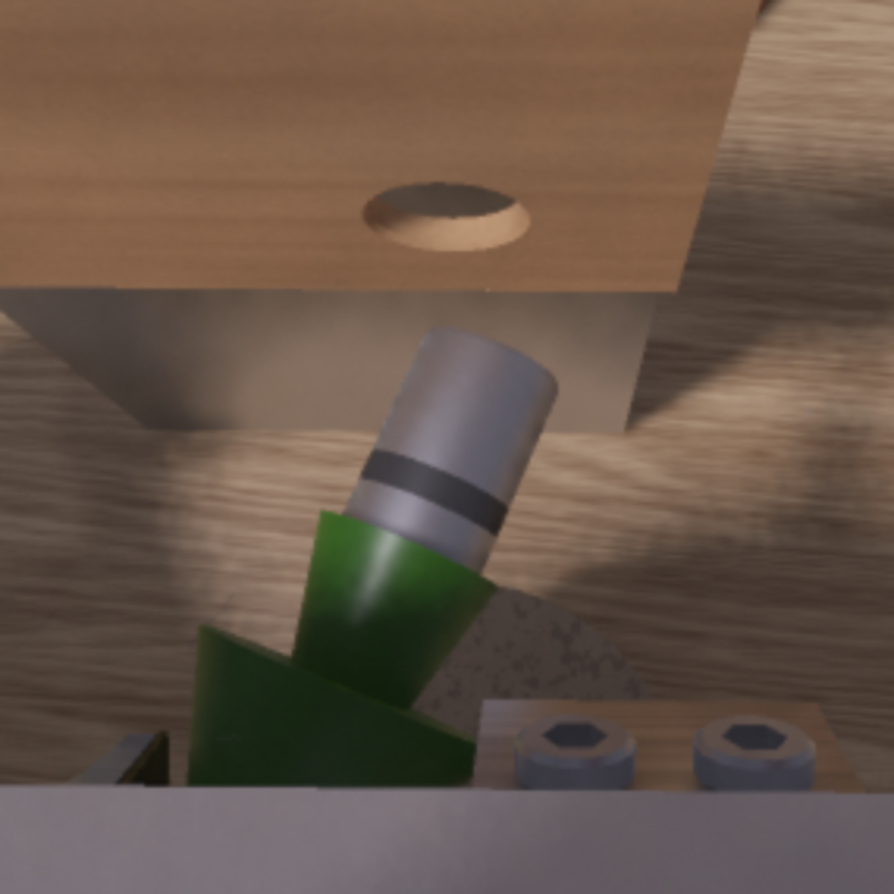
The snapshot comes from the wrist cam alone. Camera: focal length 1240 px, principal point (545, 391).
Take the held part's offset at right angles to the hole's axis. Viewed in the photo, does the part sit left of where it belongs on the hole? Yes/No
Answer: No

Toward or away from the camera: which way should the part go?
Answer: Away from the camera

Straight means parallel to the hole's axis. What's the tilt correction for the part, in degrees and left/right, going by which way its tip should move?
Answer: 22° left

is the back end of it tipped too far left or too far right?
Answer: left

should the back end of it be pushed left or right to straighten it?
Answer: right

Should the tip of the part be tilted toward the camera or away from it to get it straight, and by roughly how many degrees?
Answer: Away from the camera, 2°
